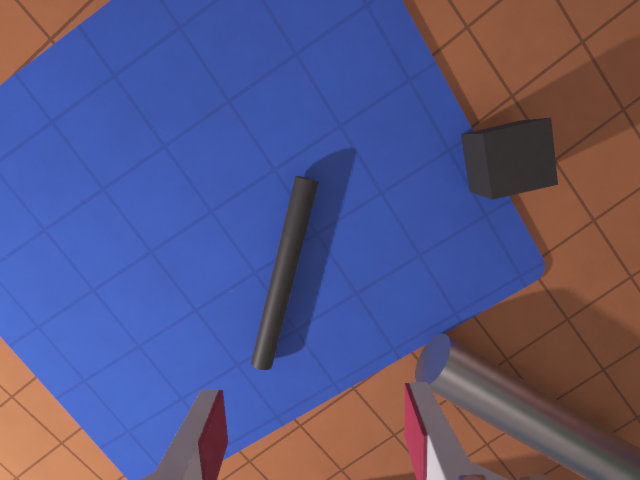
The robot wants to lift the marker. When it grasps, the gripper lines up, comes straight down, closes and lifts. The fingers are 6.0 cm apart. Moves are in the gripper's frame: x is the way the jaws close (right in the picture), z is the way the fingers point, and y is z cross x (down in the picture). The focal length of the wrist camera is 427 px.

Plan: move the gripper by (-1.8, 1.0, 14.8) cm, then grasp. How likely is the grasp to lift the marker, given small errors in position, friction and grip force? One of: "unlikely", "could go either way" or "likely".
unlikely

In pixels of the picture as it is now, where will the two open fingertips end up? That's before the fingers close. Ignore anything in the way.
(246, 291) and (335, 288)

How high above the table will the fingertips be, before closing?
1.9 cm
